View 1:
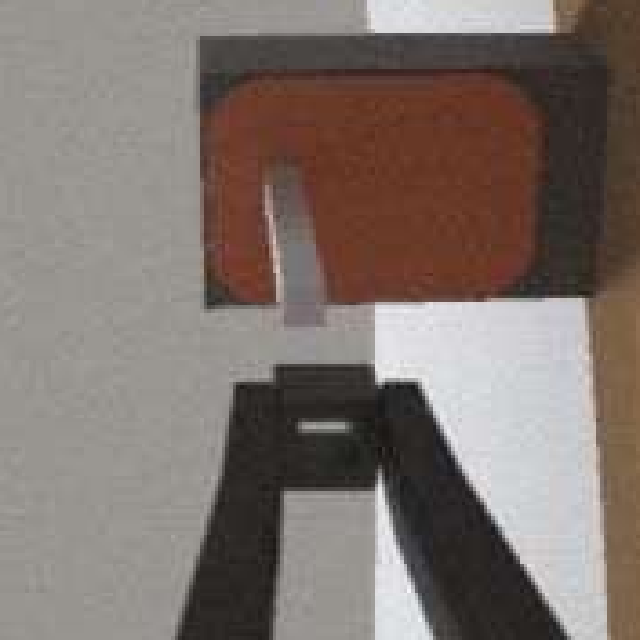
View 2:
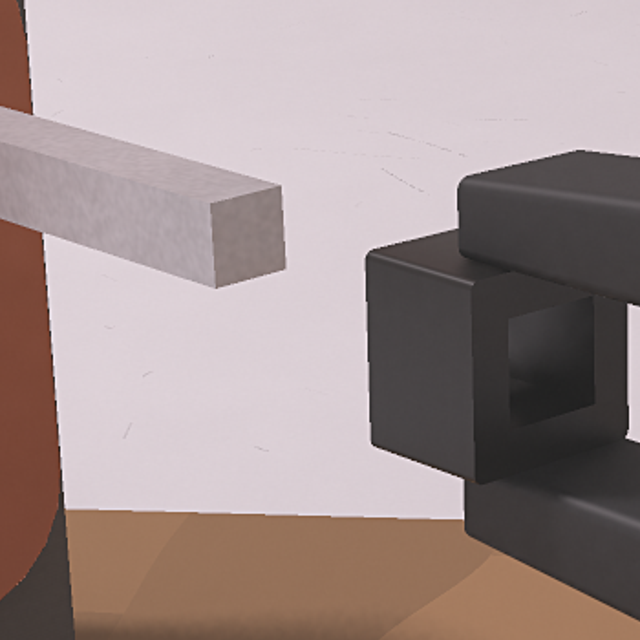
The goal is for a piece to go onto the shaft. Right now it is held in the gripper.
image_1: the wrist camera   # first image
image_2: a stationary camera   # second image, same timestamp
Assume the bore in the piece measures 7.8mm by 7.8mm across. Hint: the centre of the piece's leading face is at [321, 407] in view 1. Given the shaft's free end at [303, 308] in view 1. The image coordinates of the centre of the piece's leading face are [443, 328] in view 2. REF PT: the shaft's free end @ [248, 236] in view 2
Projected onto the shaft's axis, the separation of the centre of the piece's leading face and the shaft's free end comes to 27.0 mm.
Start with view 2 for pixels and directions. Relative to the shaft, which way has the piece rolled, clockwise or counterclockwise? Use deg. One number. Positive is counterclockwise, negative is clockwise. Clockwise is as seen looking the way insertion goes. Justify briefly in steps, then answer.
Across its leading end, its midline runs from [441, 230] to [446, 424]
Matched to the shaft, that would run from [439, 231] to [448, 424]
So it's rolled about 1° clockwise
So: -1
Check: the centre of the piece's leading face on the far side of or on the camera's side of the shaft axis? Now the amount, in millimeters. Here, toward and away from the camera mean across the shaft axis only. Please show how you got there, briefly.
View 2: leading end at [443, 328], shaft at [248, 236]
View 1: leading end at [321, 407], shaft at [303, 308]
Let g be the gap along the axis, d the offset away from view 2's camera, and s the offset downward in view 2
s ≈ 2.2 mm
In view 2 it looks 14.9 mm out along the axis: 0.63 g + 0.78 d - 0.01 s = 14.9
In view 1 it looks 14.4 mm out along the axis: 0.42 g - 0.74 d + 0.52 s = 14.4
Solving: g = 26.9 mm, d = -2.6 mm
So: Camera's side, 2.6 mm
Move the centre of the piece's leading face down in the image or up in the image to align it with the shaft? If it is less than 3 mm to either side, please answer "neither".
neither
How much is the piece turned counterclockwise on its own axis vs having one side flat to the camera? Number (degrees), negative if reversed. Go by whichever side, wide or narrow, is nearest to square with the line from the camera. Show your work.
Across its leading end, its midline runs from [441, 230] to [446, 424]
Square to the camera, that would run from [474, 232] to [413, 425]
So it's rolled about 25° counterclockwise
So: 25
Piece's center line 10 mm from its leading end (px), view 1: [327, 442]
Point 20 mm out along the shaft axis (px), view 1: [313, 364]
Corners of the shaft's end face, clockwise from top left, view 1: [282, 289], [325, 288], [324, 326], [282, 328]
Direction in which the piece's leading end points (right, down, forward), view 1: [0.00, -0.37, 0.93]
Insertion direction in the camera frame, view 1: [0.00, -0.37, 0.93]
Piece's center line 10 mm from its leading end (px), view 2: [539, 358]
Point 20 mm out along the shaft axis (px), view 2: [416, 287]
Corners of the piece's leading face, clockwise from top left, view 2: [361, 250], [517, 212], [521, 402], [367, 448]
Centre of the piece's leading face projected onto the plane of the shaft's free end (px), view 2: [213, 255]
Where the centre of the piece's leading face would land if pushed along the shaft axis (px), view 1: [308, 327]
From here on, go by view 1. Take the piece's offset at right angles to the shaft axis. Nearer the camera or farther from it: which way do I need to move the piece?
Nearer the camera.
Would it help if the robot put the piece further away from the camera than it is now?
No
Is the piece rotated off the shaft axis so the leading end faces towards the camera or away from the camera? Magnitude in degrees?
0 degrees
